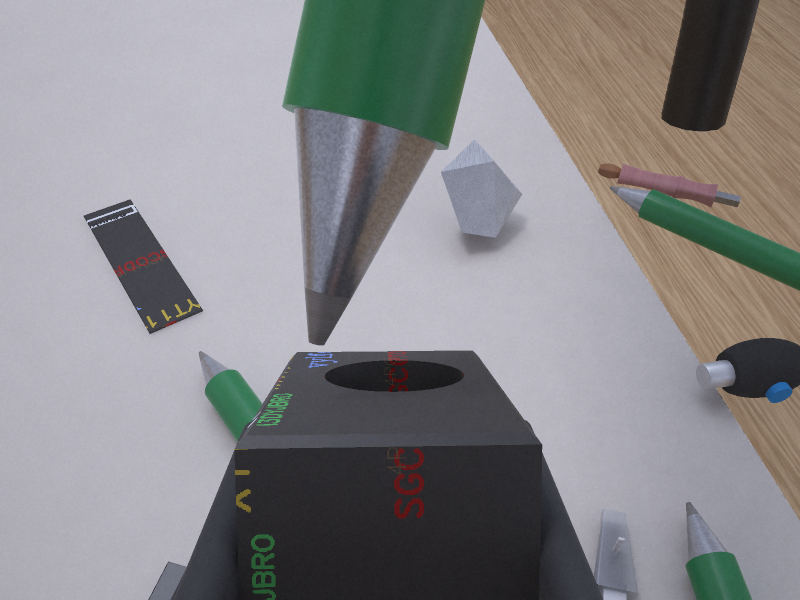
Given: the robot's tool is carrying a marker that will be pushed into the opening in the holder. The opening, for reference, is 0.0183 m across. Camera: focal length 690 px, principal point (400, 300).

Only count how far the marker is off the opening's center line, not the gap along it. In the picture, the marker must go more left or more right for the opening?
More right

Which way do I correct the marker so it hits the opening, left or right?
right

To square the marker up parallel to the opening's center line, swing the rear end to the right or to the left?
left

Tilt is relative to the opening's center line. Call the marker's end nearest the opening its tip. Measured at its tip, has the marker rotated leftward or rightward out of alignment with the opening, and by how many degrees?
Leftward, 14°

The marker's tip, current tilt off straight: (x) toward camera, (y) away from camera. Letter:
y

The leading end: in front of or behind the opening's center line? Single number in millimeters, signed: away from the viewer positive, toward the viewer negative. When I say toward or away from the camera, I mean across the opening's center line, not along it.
-14.3

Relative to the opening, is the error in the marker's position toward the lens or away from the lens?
Toward the lens
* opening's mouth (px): (394, 374)
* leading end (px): (316, 343)
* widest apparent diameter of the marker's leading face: 16 px
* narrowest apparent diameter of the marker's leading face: 4 px
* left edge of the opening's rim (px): (324, 375)
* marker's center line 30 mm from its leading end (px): (380, 65)
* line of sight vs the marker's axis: 77°
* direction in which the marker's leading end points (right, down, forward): [-0.24, 0.96, 0.13]
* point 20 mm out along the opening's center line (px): (393, 221)
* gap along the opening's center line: 6.9 mm
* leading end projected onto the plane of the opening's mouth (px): (317, 405)
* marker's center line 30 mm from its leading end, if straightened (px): (310, 57)
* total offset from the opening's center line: 17.0 mm
